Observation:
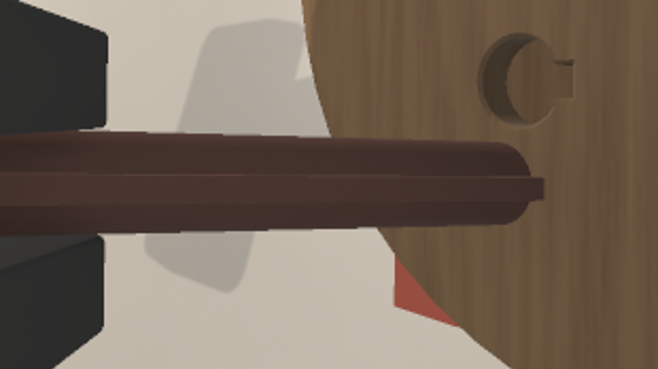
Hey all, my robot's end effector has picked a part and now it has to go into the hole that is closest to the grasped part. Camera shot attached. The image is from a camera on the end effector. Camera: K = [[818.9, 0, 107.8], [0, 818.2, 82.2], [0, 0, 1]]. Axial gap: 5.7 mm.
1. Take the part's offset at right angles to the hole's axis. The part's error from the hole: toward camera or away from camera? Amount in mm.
Toward camera, 1 mm.

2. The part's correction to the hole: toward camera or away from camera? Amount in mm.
Away from camera, 1 mm.

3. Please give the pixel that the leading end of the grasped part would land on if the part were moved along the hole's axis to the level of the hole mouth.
(530, 181)

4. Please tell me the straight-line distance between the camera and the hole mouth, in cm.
11.2 cm

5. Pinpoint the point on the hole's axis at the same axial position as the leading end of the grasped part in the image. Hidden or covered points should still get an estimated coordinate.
(483, 80)

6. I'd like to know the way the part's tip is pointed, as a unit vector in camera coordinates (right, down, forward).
[0.92, 0.05, 0.38]

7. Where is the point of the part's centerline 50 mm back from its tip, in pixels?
(98, 182)

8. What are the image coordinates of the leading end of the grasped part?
(496, 183)

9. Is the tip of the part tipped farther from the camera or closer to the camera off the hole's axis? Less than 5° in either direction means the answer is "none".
none

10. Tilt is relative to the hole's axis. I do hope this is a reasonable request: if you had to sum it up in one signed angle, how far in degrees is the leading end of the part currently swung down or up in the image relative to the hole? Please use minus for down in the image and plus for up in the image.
-2°

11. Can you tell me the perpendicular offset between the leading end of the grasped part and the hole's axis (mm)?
12 mm
